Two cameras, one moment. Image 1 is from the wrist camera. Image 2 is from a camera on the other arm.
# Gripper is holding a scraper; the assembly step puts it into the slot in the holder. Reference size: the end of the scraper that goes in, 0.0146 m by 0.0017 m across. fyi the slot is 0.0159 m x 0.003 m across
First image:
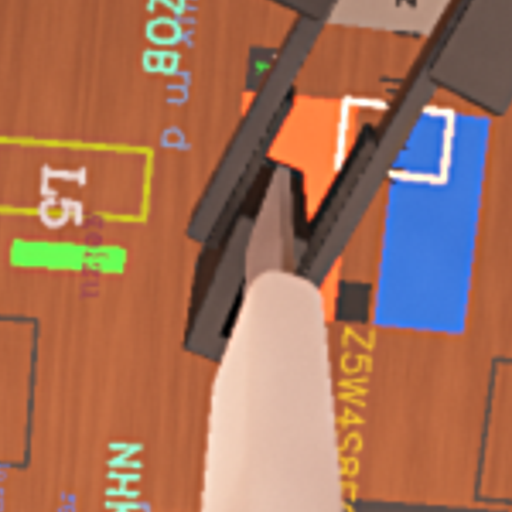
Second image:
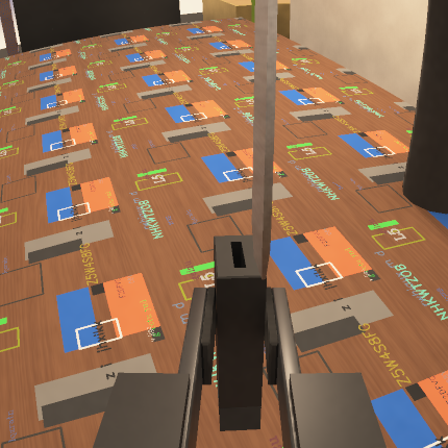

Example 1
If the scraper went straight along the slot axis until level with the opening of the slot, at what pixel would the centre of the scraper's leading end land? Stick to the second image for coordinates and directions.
[259, 287]
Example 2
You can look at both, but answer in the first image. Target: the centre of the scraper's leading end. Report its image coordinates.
[268, 197]
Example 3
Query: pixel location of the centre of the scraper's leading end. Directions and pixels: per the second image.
[259, 267]
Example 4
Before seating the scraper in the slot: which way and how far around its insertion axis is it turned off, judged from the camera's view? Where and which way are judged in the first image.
counterclockwise 3.1°
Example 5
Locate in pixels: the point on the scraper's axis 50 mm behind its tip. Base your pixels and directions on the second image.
[264, 40]
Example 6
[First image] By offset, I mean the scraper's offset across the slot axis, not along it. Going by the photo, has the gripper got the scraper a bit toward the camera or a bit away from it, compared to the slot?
A bit toward the camera, 18.2 mm.
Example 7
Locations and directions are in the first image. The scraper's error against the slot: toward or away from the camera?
Toward
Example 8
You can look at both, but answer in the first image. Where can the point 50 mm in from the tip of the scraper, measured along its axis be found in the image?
[267, 290]
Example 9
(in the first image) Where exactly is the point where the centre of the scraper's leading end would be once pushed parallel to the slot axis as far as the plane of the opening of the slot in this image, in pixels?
[268, 190]
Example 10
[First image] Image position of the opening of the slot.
[245, 296]
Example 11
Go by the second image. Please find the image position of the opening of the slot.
[237, 253]
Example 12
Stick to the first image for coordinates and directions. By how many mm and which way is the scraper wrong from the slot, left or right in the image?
3.1 mm right
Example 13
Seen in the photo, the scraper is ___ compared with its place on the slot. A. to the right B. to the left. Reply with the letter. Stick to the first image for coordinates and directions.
A
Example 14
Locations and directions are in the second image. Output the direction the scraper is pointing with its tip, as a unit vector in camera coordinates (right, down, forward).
[-0.01, 0.83, 0.56]
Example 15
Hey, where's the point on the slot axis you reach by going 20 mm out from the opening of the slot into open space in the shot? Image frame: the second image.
[238, 181]
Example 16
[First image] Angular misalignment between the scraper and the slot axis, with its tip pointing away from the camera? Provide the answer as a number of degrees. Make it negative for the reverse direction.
0.0
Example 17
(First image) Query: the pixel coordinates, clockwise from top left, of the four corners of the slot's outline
[255, 250], [272, 257], [235, 342], [218, 335]
